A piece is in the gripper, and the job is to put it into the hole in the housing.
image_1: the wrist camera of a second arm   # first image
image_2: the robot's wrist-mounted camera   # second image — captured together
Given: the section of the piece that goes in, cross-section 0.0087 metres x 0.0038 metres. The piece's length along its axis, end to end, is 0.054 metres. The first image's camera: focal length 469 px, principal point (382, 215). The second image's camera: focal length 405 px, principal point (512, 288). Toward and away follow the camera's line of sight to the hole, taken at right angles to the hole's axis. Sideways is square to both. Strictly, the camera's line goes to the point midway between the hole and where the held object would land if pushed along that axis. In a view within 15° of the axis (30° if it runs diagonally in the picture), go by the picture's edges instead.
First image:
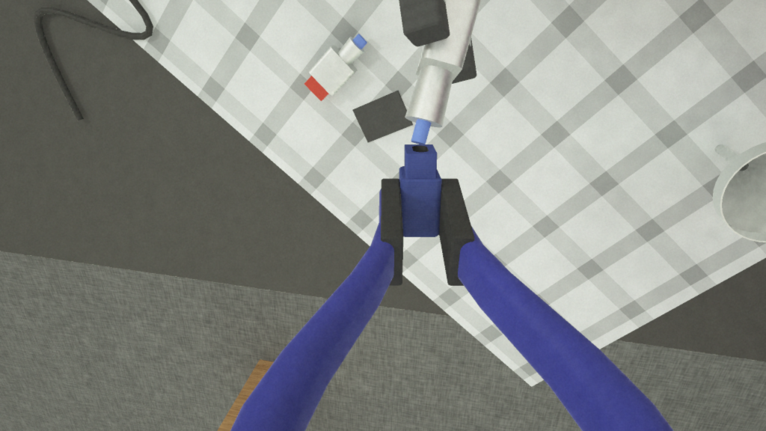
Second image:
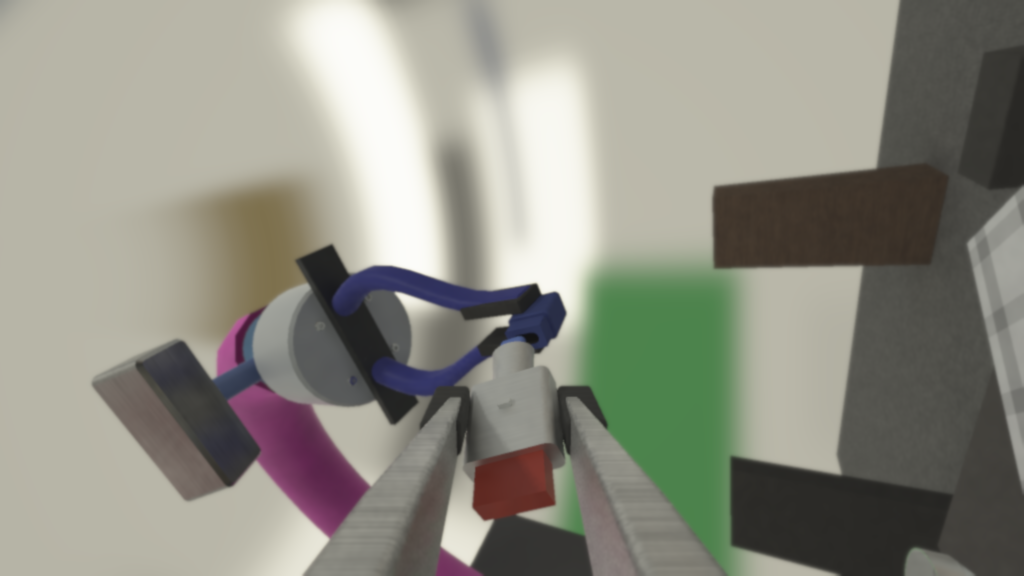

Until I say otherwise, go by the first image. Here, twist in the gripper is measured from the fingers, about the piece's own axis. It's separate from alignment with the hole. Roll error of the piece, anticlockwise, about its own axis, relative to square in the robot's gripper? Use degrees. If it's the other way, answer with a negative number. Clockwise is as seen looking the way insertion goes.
23
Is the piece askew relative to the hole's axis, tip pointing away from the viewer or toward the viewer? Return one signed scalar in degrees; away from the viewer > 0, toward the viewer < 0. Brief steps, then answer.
If it were straight, the piece would be seen about 79° from end-on
It's seen about 94° from end-on
Its tail end leans 94 - 79 = 15° away from the viewer, so its tip points toward the viewer
=> -15
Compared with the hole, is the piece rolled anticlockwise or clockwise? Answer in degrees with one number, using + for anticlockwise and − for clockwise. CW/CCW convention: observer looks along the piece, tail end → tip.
-2
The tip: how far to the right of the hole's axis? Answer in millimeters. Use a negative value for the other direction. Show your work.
Tip at (417, 142), hole at (420, 148)
Gap along the axis ≈ 2.4 mm
Pushed straight in, it lands at (417, 151)
Its miss has a component of 2.4 px to the left
Scale that way ≈ 3.58 px/mm
Offset = 2.4 / 3.58 = 0.7 mm
=> -0.7
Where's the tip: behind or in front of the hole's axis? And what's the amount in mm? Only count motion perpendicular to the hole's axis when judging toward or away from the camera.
3.8 mm in front
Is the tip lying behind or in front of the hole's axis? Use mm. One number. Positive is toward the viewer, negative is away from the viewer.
3.8
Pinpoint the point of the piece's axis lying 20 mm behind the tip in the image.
(437, 70)
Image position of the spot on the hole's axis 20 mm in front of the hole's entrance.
(422, 75)
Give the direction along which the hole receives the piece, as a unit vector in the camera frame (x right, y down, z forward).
[0.00, 0.94, 0.34]
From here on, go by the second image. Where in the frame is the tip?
(513, 342)
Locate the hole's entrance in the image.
(526, 339)
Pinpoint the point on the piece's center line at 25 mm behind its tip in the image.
(513, 401)
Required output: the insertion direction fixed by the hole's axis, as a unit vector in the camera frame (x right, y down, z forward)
[0.32, -0.40, 0.86]
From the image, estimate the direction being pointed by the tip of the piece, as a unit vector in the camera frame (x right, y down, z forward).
[0.00, -0.55, 0.83]
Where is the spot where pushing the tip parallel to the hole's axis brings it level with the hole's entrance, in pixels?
(515, 338)
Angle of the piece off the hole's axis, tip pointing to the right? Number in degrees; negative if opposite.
-20
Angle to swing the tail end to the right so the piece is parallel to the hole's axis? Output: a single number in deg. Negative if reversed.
-20
